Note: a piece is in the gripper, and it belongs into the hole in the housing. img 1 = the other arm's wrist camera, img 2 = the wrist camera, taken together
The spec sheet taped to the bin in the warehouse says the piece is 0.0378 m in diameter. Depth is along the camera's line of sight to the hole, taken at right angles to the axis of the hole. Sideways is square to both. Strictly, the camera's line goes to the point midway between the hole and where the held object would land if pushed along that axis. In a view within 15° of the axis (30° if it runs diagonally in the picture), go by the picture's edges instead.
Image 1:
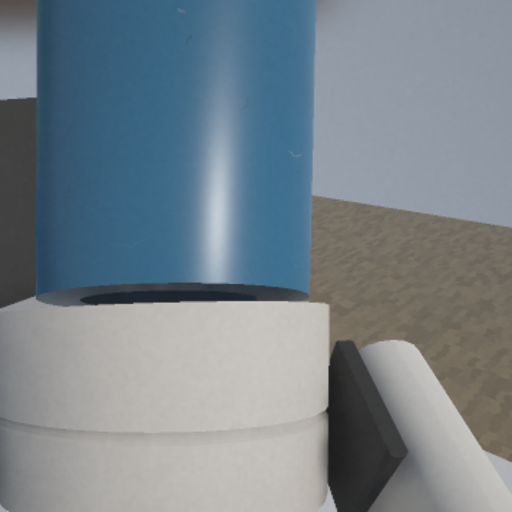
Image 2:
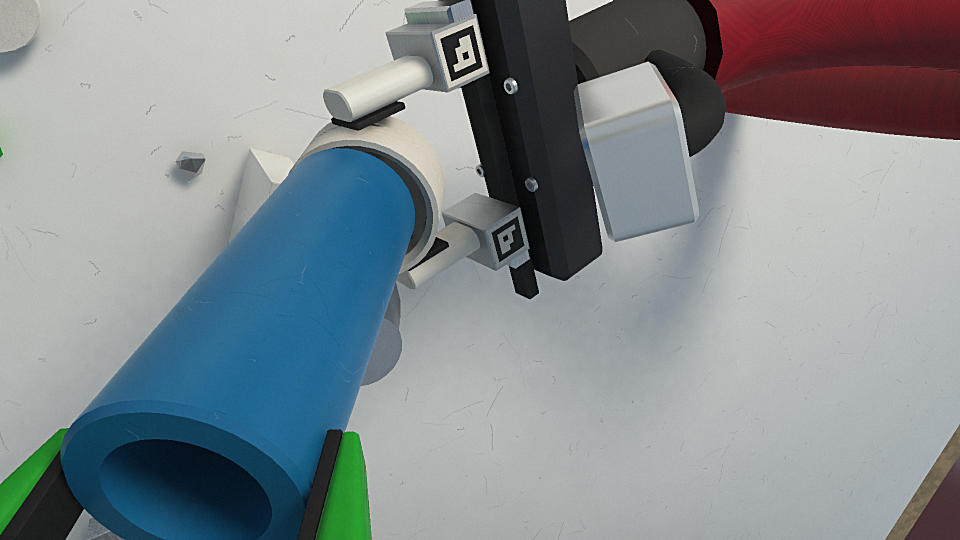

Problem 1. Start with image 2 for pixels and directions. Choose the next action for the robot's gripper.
Tilt the piece's back end 3° right, pivoting on its tip. Shift the piece 3.2 mm right and 0.5 mm to the far side. Then slide it straight in.

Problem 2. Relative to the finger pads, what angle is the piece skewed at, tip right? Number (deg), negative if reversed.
2
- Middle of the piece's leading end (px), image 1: (166, 301)
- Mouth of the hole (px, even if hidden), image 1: (149, 313)
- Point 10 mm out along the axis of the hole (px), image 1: (148, 241)
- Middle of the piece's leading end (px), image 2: (349, 211)
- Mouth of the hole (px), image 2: (360, 214)
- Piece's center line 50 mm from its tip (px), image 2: (290, 316)
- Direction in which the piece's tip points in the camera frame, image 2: [0.06, -0.53, 0.84]
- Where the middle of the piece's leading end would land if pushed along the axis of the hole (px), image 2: (350, 208)
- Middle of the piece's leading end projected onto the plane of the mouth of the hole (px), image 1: (166, 313)

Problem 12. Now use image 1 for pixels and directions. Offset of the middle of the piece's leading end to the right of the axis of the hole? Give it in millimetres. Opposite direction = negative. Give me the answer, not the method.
2.5

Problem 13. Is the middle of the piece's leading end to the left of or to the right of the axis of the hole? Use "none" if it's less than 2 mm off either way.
Right
